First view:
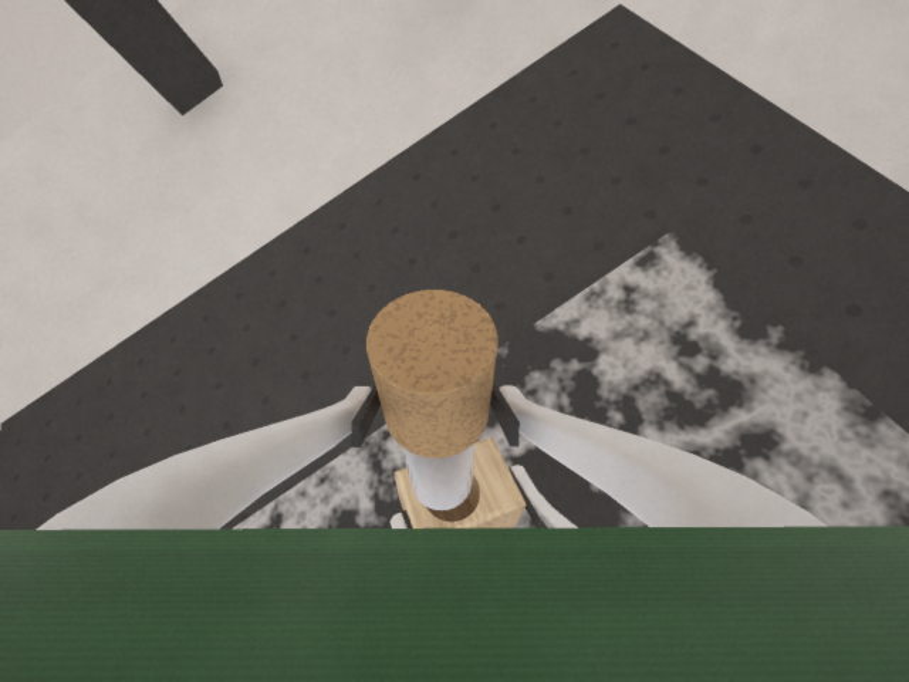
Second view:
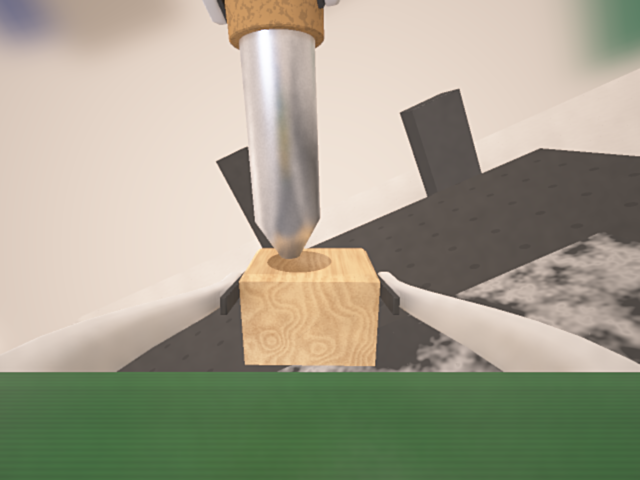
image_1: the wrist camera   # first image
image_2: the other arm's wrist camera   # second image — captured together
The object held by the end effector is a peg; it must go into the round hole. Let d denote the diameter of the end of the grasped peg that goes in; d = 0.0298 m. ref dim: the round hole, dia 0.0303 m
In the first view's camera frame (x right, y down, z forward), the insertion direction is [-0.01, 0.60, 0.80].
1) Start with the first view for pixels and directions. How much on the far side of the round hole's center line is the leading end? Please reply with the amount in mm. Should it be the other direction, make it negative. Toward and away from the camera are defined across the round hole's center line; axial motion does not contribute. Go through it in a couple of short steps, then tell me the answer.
The first view: leading end at [442, 491], round hole at [451, 492]
The second view: leading end at [290, 255], round hole at [299, 260]
Let g be the gap along the axis, d the offset away from the first view's camera, and s the offset to the right in the first view
s ≈ -4.6 mm
In the first view it looks 0.0 mm out along the axis: 0.33 g + 0.94 d + 0.03 s = 0.0
In the second view it looks 2.4 mm out along the axis: 0.94 g + 0.29 d - 0.16 s = 2.4
Solving: g = 1.9 mm, d = -0.5 mm
Final answer: -0.5
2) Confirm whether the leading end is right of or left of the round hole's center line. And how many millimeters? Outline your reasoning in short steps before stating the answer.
Leading end at [442, 491], round hole at [451, 492]
Gap along the axis ≈ 2.0 mm
Pushed straight in, it lands at [442, 492]
Its miss has a component of 8.8 px left
Scale that way ≈ 1.92 px/mm
Offset = 8.8 / 1.92 = 4.6 mm
Final answer: Left, 4.6 mm
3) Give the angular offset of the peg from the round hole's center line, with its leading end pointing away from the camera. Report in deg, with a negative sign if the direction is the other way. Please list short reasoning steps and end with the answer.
Leading end at [442, 491]
50 mm back along its center line: [439, 452]
If it were straight, that would be at [443, 451]
The difference has a component of 1.7 px closer to the camera
At about 2.19 px/mm, that's 1.7 / 2.19 = 0.8 mm
Its back end leans asin(0.8 / 50) = 1° that way, so its leading end points farther from the camera
Final answer: 1
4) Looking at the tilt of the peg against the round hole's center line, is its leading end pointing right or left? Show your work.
Leading end at [442, 491]
50 mm back along its center line: [439, 452]
If it were straight, that would be at [443, 451]
The difference has a component of 3.9 px left
At about 2.33 px/mm, that's 3.9 / 2.33 = 1.7 mm
Its back end leans asin(1.7 / 50) = 2° that way, so its leading end points right
Final answer: Right
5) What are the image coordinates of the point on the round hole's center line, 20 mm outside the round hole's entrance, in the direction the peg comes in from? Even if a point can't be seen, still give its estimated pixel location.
[452, 478]
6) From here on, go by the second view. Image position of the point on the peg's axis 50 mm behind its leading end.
[283, 145]
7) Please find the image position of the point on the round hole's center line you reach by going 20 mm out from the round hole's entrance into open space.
[298, 219]
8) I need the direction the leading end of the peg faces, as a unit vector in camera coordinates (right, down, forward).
[0.04, 0.96, 0.28]
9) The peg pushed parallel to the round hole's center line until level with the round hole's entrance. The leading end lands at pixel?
[290, 259]
